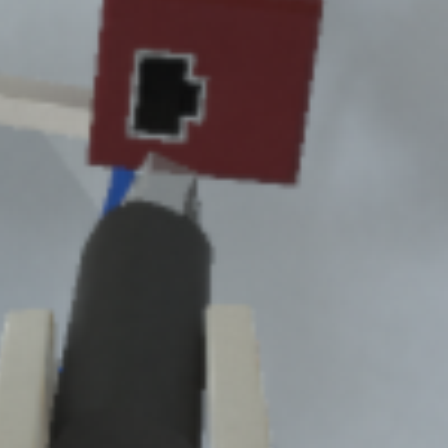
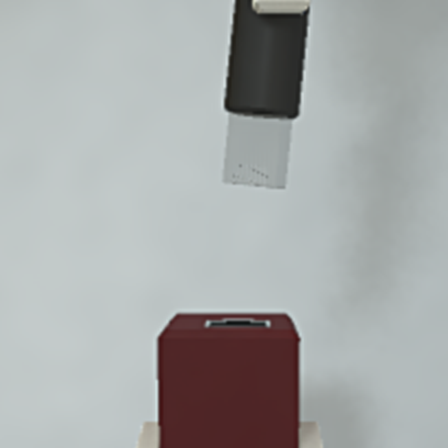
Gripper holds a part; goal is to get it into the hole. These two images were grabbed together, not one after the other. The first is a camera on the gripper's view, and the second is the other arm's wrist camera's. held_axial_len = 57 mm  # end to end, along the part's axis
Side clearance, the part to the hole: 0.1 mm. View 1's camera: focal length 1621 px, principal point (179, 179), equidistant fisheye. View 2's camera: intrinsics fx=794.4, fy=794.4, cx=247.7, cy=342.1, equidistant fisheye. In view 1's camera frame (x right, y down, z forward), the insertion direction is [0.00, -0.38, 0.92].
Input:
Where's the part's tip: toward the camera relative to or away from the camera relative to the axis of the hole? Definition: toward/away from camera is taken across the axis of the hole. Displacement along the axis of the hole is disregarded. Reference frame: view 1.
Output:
Away
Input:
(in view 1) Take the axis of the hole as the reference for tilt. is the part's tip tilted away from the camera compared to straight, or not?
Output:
no
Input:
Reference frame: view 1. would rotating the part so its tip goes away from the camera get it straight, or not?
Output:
yes
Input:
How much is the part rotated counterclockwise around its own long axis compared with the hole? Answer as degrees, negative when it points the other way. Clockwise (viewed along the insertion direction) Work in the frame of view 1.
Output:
-22
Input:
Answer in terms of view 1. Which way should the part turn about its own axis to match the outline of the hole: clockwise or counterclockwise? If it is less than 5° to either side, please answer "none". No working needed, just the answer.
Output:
Counterclockwise
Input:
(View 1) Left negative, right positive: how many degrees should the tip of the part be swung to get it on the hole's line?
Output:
-2°
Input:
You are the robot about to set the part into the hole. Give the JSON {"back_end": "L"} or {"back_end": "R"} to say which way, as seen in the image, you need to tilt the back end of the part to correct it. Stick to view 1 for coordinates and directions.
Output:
{"back_end": "R"}
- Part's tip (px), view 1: (153, 196)
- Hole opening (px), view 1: (160, 96)
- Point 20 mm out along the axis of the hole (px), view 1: (158, 146)
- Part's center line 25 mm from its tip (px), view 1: (141, 299)
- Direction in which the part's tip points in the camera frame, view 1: [0.04, -0.47, 0.88]
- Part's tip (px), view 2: (254, 185)
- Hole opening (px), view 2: (237, 323)
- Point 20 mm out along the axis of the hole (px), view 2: (237, 228)
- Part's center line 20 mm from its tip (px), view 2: (263, 91)
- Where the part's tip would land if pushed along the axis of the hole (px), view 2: (253, 324)
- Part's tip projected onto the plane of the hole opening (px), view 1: (156, 117)
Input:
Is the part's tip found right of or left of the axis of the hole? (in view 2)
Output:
Right
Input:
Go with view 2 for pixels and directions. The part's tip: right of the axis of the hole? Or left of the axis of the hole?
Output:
Right
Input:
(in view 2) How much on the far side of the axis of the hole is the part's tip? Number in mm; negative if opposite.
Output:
0
